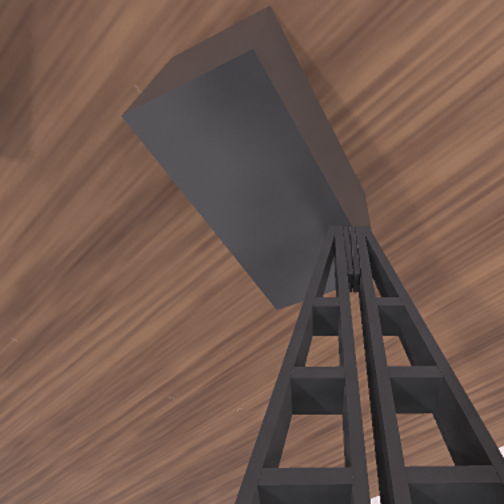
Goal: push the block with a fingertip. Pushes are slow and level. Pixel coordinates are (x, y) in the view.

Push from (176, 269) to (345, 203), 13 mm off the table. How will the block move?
It slides, and turns counterclockwise by about 45° (seen from above).

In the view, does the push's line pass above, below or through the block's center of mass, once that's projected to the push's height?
Below it

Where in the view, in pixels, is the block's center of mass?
(273, 164)

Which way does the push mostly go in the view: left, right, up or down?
right
